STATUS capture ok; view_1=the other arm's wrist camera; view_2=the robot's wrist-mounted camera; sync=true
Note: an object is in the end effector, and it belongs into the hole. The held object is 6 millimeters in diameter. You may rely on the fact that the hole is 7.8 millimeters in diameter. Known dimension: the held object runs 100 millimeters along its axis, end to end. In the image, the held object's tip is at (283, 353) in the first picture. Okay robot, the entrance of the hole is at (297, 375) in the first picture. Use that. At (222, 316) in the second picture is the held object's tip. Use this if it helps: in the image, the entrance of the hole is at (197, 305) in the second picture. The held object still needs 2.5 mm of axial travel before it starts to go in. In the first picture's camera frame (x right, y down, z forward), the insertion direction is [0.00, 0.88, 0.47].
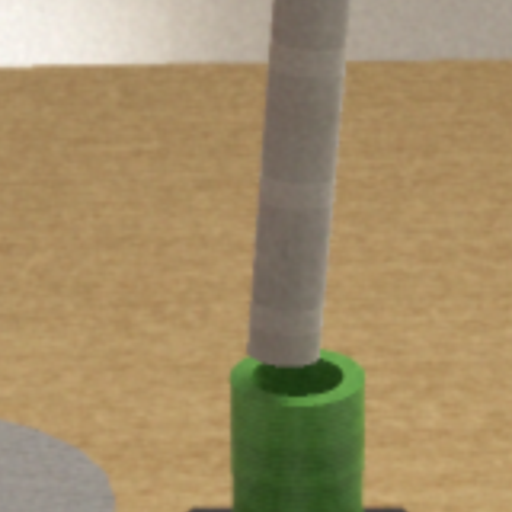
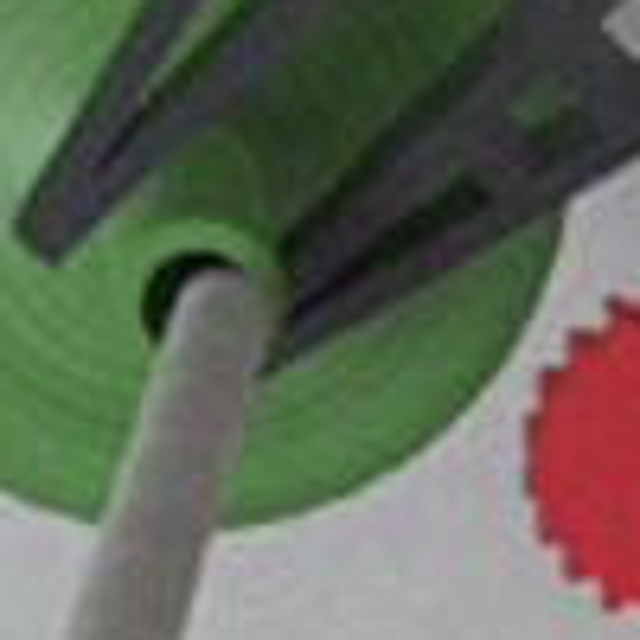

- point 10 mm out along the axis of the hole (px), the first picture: (297, 265)
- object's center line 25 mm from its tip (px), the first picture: (307, 52)
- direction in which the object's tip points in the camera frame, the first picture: [-0.08, 0.92, 0.39]
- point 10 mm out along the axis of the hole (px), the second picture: (201, 346)
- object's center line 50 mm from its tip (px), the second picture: (145, 566)
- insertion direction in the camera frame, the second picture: [0.03, -0.36, 0.93]
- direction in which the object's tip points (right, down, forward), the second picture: [0.14, -0.36, 0.92]
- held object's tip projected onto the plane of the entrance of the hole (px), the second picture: (221, 306)
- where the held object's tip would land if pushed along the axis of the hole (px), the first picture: (283, 381)
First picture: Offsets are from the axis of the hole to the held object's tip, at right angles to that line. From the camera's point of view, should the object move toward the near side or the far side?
Toward the far side.
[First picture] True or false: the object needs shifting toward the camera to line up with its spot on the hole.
False
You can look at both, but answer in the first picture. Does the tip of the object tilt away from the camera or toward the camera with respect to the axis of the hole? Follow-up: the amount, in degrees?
toward, 4.8°
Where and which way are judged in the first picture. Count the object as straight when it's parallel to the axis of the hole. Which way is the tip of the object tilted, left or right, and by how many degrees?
Left, 4.6 degrees
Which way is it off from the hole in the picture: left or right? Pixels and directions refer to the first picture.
Left
